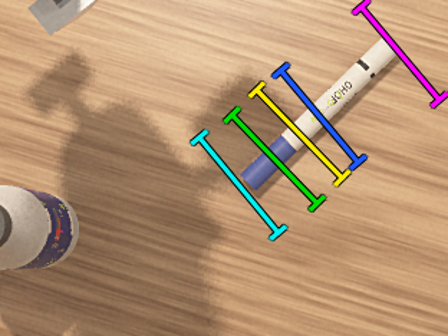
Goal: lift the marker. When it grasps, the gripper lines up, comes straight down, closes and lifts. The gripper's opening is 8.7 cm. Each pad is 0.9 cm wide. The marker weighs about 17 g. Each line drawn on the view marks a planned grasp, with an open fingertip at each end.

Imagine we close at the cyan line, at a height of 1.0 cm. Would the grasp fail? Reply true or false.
true
